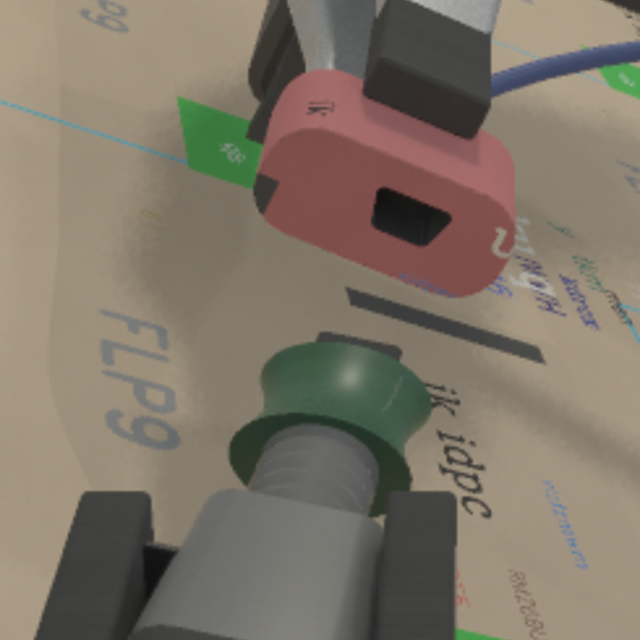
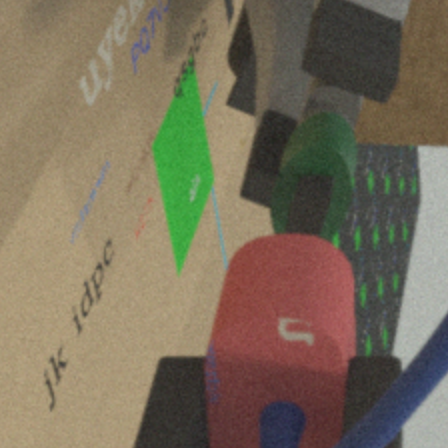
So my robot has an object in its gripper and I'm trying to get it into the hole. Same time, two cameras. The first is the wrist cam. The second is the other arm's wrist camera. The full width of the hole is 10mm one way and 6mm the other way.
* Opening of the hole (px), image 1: [407, 219]
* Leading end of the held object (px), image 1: [358, 358]
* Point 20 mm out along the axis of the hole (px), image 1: [399, 313]
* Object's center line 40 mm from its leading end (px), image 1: [268, 613]
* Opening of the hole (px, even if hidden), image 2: [297, 327]
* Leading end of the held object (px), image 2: [306, 220]
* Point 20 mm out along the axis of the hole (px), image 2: [311, 233]
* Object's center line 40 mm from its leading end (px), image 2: [329, 114]
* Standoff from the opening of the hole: 28 mm
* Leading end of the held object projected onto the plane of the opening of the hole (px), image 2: [284, 351]
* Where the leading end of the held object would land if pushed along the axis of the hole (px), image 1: [374, 218]

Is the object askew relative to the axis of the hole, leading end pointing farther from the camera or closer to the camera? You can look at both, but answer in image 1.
Farther

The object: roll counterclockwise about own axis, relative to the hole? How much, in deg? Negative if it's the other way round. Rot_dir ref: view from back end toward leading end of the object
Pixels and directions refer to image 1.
17

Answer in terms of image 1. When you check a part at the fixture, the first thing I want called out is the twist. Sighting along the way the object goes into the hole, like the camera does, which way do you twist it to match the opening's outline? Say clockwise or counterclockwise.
clockwise
